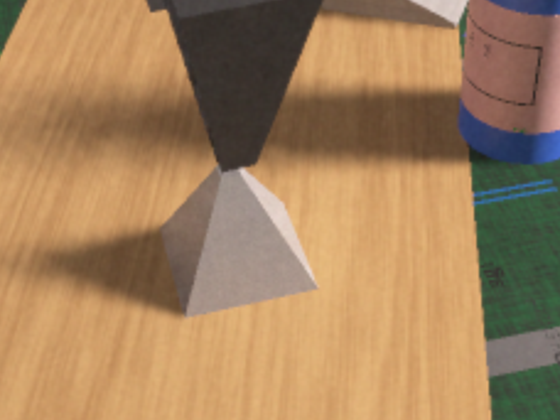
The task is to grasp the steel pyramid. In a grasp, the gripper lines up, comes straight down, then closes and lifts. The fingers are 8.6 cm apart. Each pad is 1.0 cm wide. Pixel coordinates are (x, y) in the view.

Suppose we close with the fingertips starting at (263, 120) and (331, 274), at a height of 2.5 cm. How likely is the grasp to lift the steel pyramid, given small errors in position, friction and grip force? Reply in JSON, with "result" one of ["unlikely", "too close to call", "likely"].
{"result": "unlikely"}
